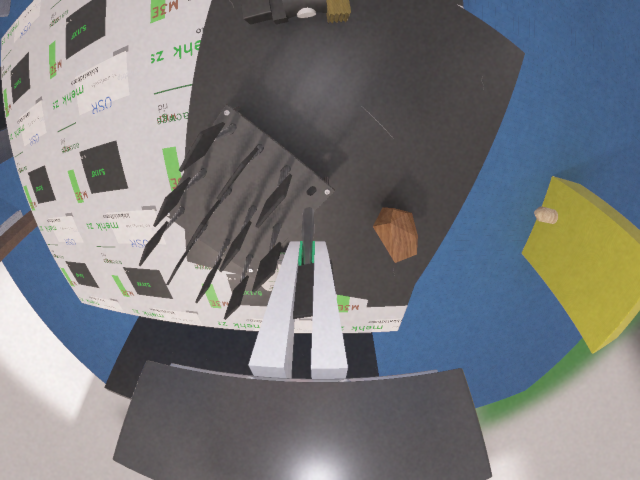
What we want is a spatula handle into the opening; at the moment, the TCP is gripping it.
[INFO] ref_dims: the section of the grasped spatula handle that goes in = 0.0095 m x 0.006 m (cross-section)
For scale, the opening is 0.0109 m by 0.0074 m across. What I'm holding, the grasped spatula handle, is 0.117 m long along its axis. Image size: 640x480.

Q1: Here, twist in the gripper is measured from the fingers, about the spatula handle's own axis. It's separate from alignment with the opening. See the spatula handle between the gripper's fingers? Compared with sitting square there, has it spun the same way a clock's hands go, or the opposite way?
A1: It has spun the opposite way to a clock's hands, by 12°.
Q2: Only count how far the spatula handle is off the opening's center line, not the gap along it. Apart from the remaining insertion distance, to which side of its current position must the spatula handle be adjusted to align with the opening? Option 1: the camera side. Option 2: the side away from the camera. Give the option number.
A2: 1
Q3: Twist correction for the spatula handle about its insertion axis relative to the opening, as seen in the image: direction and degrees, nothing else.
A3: counterclockwise 36°
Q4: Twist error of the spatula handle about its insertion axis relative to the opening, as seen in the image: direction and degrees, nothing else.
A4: clockwise 36°
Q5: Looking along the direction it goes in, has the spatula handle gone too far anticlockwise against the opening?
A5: No
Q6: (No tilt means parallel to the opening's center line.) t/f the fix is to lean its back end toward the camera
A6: false
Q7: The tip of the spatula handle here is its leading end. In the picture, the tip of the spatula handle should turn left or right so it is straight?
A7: right
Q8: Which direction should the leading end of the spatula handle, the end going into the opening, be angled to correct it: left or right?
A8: right
